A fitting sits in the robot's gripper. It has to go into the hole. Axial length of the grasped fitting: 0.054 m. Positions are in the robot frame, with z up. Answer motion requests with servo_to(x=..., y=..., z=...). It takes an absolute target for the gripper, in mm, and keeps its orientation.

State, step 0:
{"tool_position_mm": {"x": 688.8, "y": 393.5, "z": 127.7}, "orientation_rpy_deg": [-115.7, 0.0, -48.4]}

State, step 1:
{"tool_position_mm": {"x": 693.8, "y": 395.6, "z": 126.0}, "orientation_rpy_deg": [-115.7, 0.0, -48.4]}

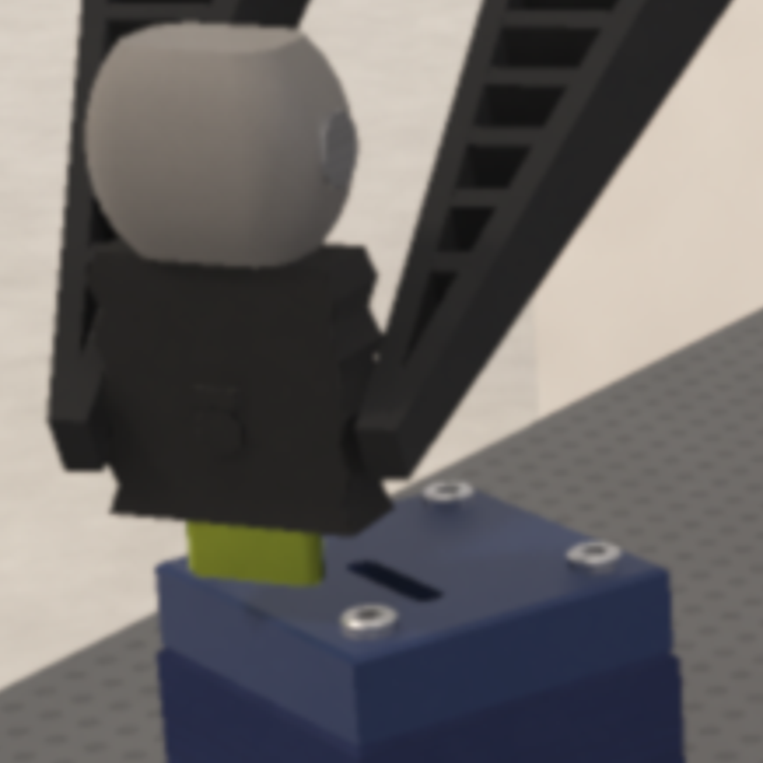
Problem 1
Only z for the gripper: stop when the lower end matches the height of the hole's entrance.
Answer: servo_to(x=693.8, y=395.6, z=121.3)

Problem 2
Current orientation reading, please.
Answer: [-115.7, 0.0, -48.4]

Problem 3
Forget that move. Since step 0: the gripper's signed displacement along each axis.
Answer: {"x": 5.0, "y": 2.1, "z": -1.7}
